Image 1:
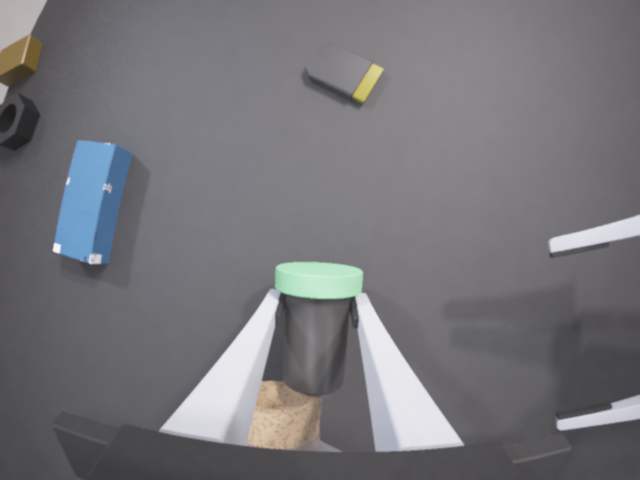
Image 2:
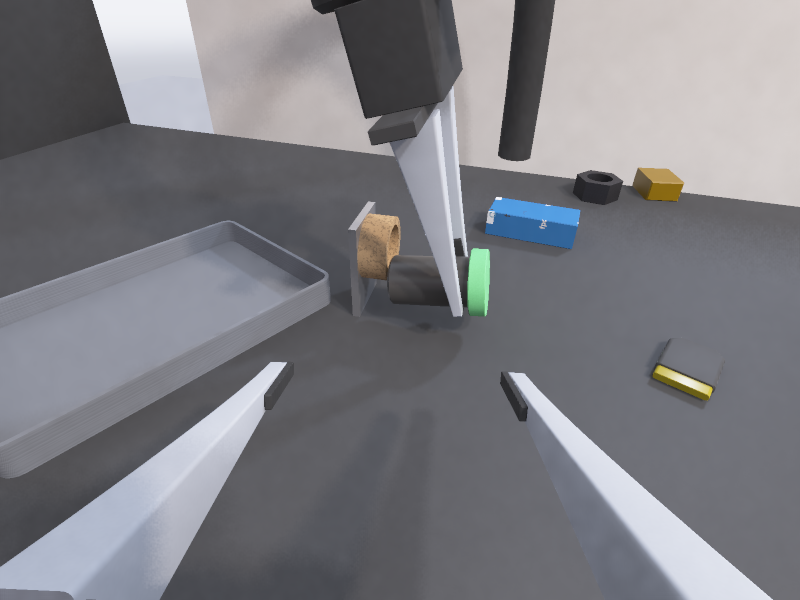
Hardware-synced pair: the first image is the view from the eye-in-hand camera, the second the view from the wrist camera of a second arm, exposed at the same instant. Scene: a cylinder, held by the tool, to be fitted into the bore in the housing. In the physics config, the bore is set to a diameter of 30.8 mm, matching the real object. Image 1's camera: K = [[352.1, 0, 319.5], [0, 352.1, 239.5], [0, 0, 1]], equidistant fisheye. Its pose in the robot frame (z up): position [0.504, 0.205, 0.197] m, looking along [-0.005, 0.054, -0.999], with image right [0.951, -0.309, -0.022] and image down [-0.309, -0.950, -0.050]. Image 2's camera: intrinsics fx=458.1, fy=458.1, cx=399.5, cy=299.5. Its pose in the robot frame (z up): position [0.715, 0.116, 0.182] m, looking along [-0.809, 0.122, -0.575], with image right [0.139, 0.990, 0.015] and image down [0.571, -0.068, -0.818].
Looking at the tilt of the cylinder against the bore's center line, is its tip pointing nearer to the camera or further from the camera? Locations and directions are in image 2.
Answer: Further
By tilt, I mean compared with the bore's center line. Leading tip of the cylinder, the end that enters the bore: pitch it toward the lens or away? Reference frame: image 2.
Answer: Toward the lens
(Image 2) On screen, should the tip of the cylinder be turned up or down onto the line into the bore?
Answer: up
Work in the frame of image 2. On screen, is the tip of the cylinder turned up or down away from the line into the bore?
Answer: down
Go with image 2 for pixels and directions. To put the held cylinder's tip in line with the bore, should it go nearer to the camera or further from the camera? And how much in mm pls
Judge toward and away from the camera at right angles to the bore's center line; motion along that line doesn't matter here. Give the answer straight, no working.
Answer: Further, 7.3 mm
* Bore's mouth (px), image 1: (277, 396)
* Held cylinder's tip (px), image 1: (313, 382)
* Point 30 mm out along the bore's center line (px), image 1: (279, 335)
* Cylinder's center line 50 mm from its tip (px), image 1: (318, 284)
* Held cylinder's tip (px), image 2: (393, 279)
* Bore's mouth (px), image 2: (393, 248)
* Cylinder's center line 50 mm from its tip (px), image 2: (474, 282)
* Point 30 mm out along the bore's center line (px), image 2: (440, 254)
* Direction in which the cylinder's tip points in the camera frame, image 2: [-0.97, -0.05, 0.25]
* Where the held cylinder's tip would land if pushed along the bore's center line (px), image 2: (387, 278)
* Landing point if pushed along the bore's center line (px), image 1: (312, 389)
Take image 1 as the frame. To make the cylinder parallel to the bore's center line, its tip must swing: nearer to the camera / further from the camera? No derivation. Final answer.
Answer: Nearer
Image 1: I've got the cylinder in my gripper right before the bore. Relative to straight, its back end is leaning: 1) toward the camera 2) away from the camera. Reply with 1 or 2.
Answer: 1
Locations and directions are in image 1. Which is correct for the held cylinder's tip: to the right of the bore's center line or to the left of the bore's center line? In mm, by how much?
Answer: Right, 16.9 mm
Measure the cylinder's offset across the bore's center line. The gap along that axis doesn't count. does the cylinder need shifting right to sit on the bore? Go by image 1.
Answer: no
